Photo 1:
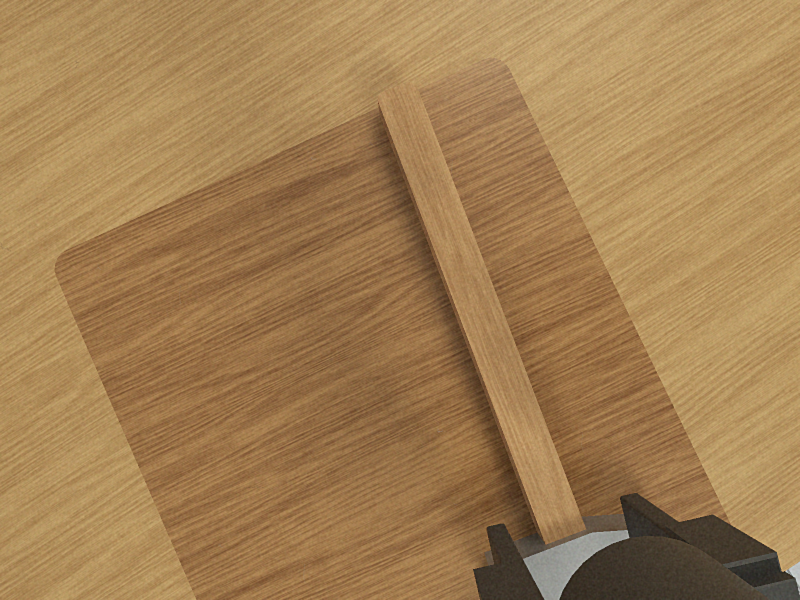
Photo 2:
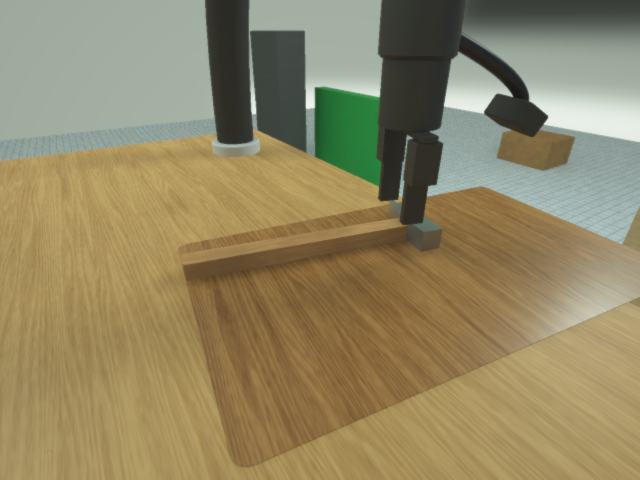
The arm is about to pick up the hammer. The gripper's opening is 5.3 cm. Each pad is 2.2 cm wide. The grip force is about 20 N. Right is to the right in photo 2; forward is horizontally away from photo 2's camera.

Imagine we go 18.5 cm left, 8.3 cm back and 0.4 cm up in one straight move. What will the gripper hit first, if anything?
Nothing
